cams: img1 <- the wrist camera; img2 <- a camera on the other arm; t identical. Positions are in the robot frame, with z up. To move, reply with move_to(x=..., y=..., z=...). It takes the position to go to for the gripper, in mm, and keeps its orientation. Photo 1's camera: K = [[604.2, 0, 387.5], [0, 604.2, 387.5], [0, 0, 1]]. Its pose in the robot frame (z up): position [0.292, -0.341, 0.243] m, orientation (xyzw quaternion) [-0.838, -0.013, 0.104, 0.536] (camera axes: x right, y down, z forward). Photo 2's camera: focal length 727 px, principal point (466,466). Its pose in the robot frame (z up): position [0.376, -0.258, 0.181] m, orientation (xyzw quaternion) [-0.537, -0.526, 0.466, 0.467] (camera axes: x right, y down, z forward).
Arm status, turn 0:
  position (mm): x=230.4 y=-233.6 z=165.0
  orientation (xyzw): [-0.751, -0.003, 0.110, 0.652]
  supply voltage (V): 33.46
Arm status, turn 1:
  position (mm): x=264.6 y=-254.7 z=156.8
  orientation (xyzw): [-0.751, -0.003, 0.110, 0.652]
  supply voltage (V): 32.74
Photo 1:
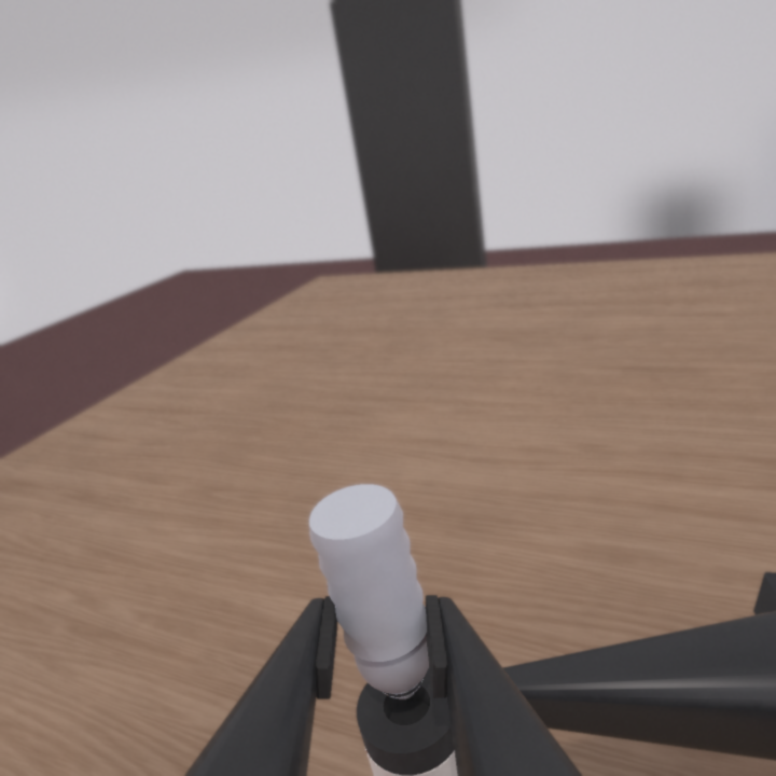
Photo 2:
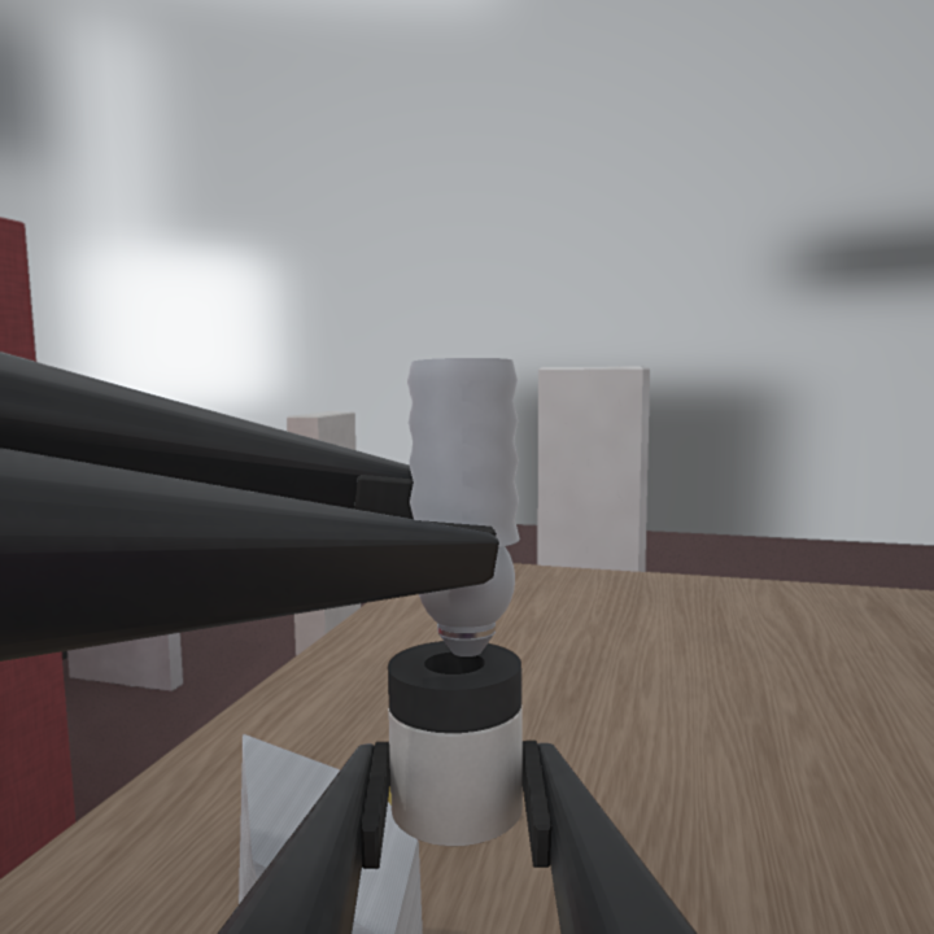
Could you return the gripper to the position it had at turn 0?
move_to(x=230.4, y=-233.6, z=165.0)
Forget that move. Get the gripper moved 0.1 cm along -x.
move_to(x=263.6, y=-254.7, z=156.8)
